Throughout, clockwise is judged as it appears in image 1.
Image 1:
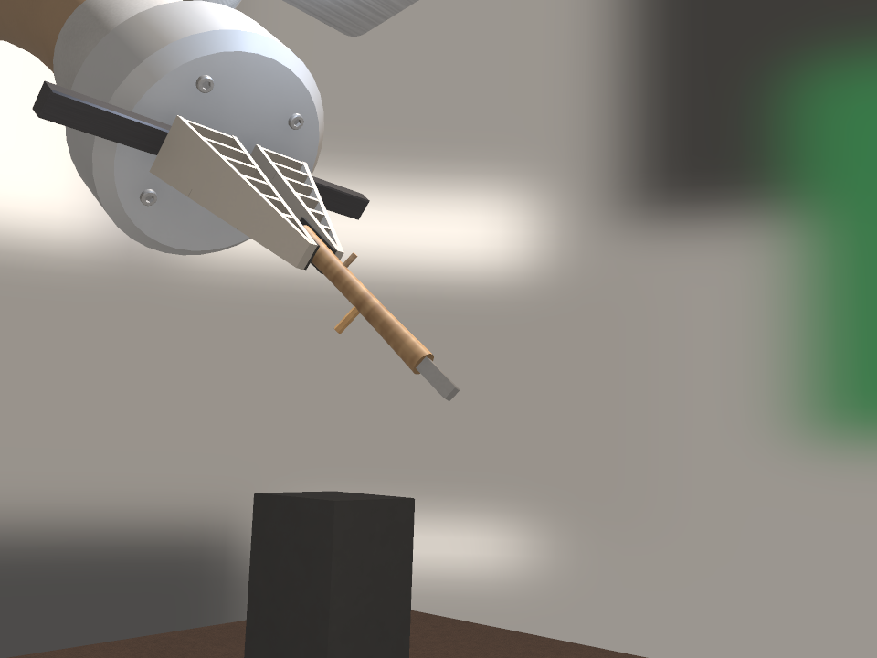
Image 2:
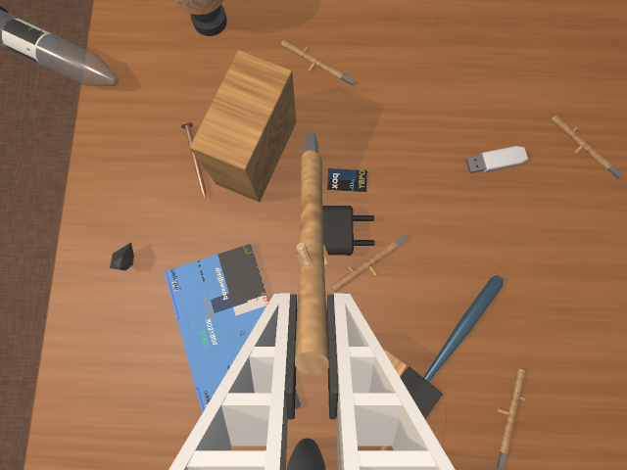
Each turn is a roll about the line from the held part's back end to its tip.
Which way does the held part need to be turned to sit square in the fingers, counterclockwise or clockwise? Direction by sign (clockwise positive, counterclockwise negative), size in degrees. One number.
-17
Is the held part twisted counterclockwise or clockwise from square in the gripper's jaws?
Clockwise
